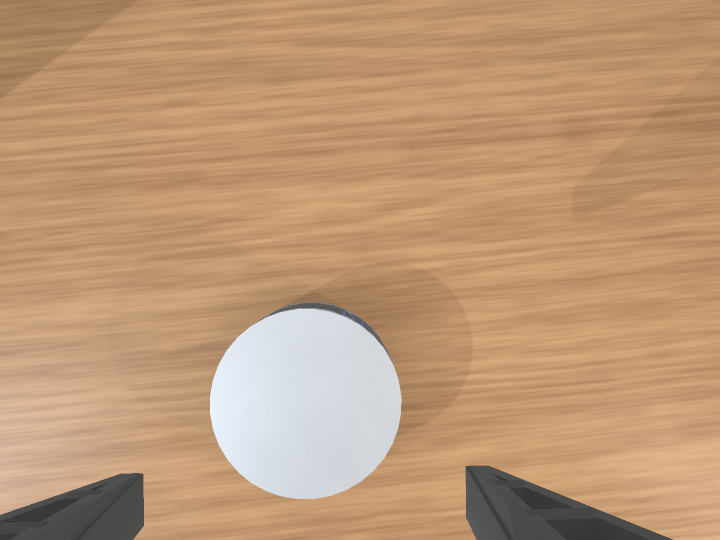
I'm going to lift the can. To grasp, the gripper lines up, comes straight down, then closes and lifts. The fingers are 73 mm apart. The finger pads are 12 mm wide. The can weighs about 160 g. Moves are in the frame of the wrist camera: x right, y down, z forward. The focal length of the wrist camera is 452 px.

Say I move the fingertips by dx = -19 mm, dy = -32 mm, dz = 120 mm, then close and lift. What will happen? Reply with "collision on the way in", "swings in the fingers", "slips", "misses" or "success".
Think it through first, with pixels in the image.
Open fingertips: [222, 309] and [370, 307]
Their height above the table: 12 mm
Way in: clear.
The fingers overlap it by 23 mm from their tips.
They meet a corner or a slope.
That's too steep for friction to hold.
Answer: slips

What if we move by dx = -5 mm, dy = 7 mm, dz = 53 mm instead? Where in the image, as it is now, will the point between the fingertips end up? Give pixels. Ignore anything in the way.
[310, 438]
